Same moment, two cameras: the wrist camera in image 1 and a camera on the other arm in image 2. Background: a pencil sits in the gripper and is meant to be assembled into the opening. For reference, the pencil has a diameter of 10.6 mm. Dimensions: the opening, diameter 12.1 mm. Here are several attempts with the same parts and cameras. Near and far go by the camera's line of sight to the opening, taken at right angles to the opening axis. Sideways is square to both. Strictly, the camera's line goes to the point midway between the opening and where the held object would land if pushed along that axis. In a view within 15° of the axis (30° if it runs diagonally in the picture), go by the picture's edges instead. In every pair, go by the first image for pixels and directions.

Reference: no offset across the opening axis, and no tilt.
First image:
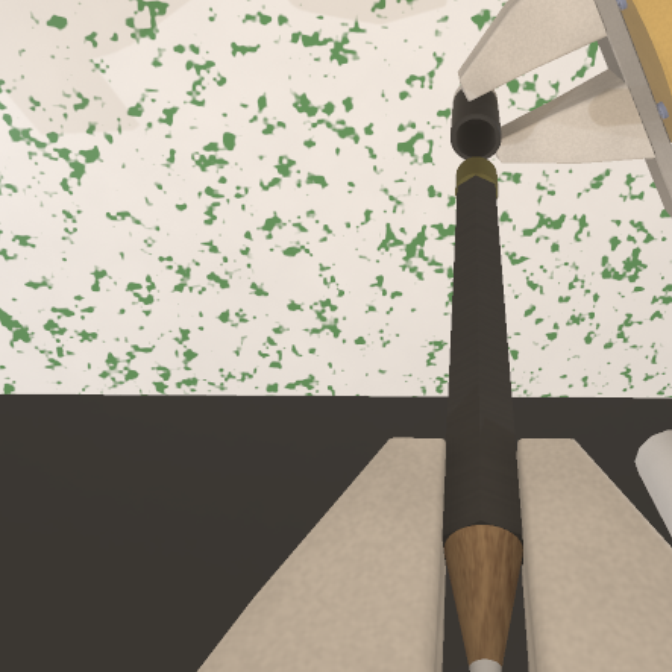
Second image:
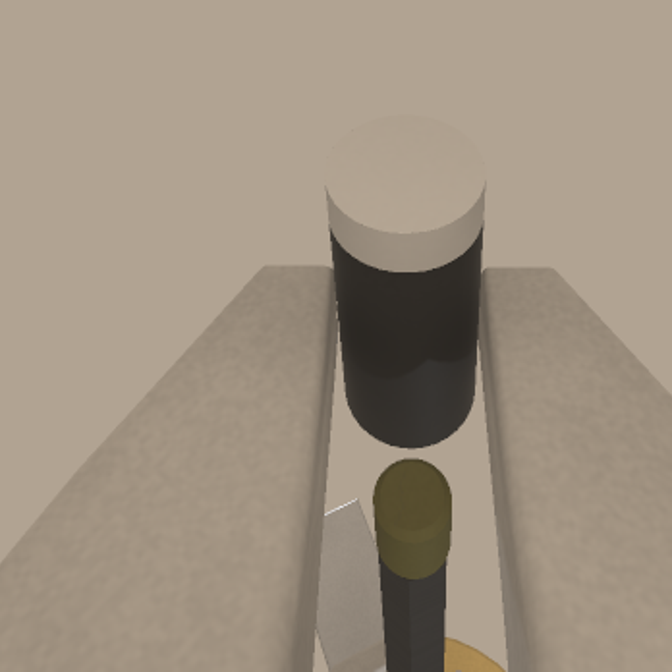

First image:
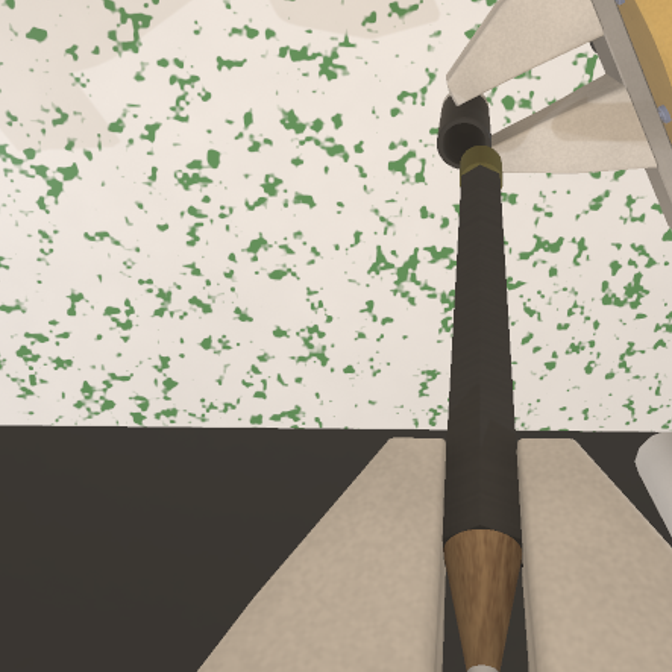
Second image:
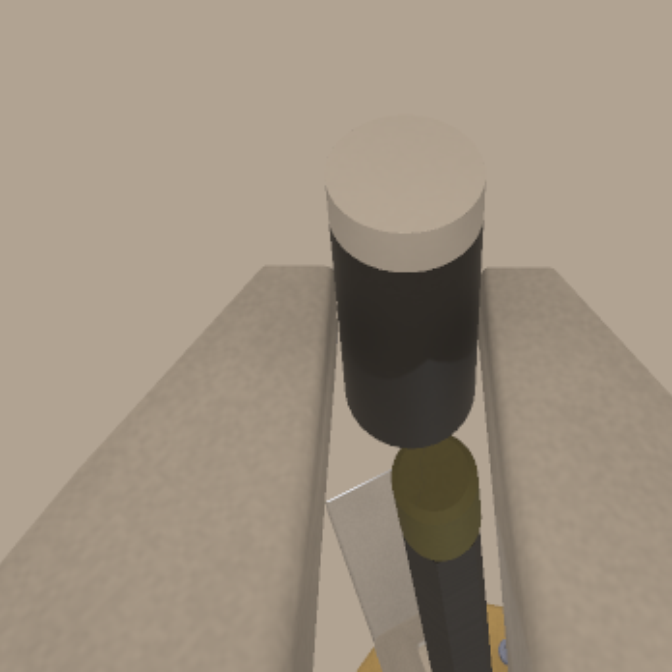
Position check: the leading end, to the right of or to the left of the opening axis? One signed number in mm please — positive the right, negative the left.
4.5

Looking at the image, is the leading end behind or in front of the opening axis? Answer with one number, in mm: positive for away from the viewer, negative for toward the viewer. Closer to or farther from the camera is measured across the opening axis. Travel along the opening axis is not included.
0.8

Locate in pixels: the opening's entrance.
[464, 144]

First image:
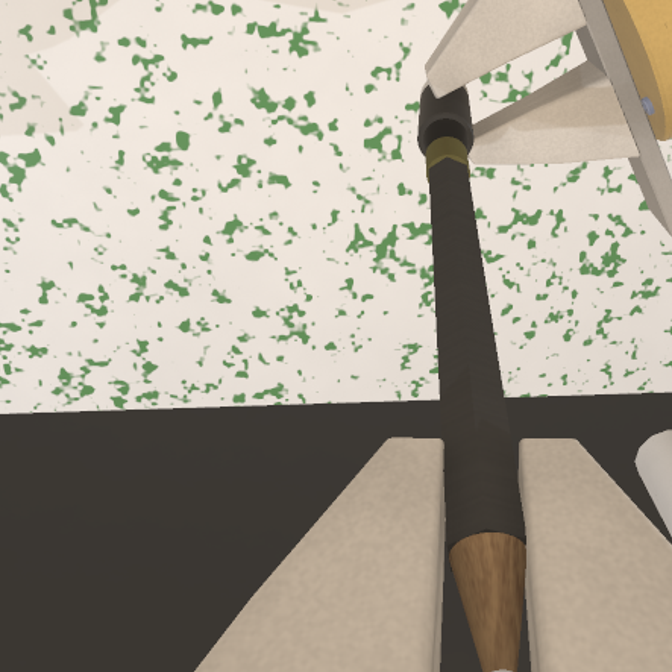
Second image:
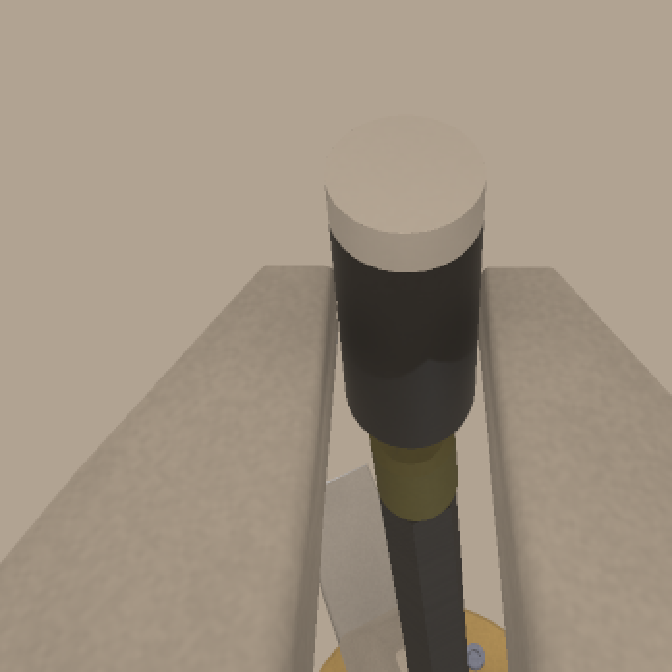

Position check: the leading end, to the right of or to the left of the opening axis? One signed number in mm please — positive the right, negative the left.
0.0

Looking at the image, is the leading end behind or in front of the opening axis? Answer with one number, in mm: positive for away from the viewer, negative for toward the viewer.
0.0

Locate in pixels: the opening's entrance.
[445, 139]

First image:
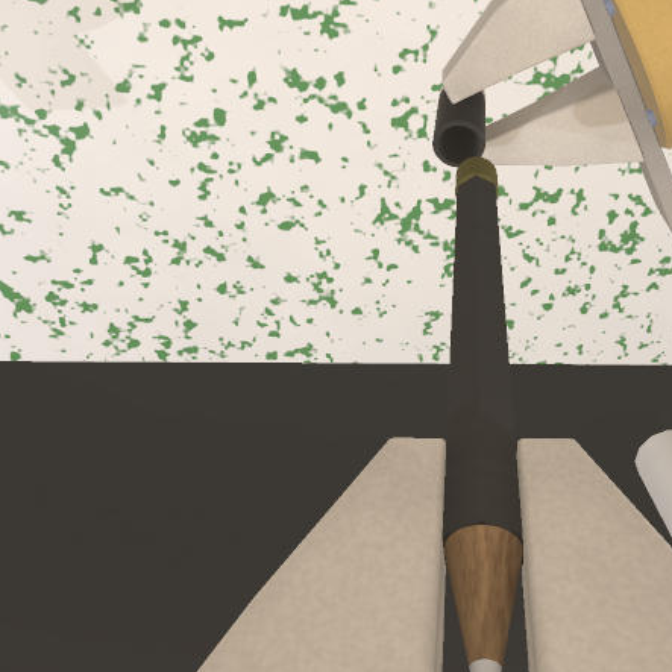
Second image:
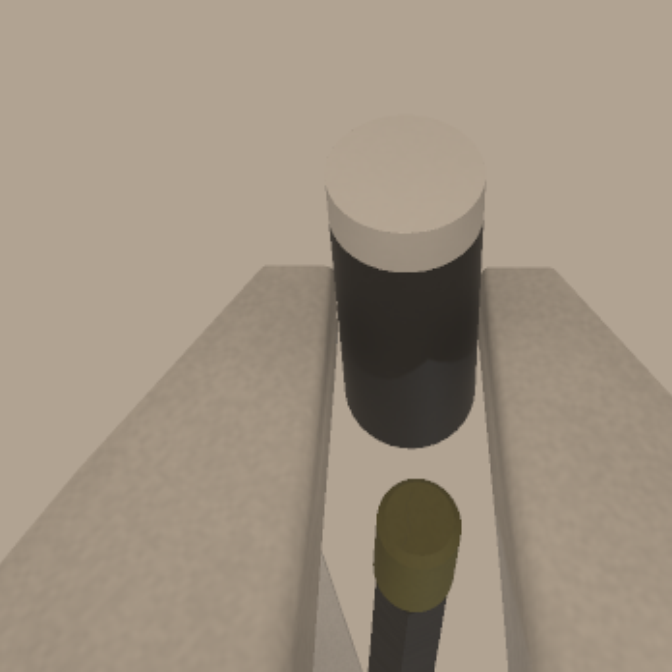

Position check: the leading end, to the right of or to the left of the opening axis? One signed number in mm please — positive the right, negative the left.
5.2

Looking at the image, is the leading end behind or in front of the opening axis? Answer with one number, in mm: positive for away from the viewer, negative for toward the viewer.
-1.8

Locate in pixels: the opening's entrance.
[458, 145]

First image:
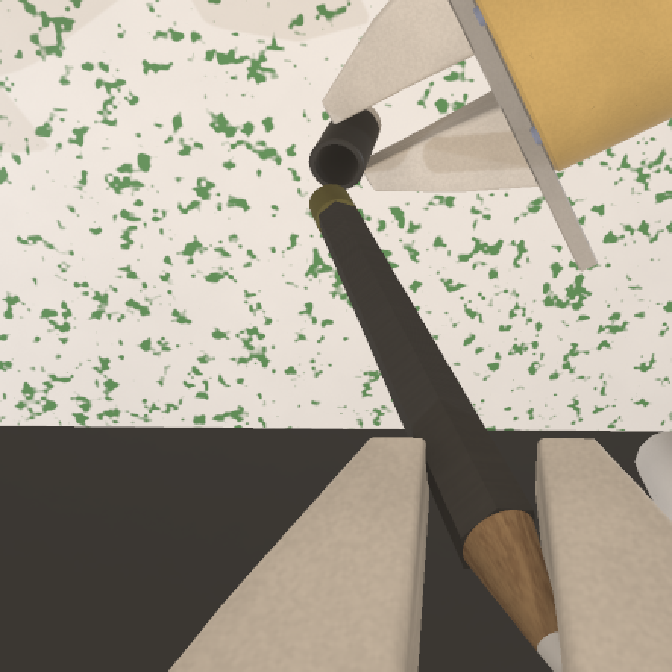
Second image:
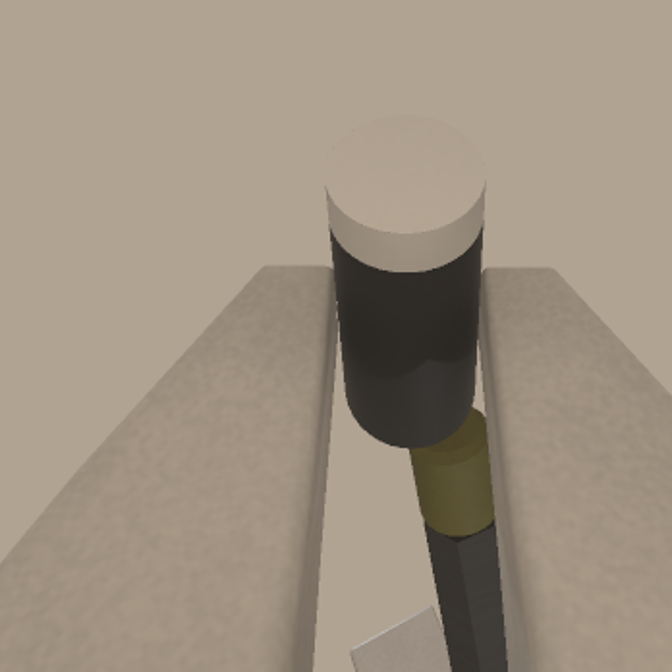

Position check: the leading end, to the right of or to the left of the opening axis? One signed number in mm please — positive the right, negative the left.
2.5

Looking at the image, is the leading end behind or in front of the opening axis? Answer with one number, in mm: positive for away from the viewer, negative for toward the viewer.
4.4

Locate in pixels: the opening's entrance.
[336, 165]
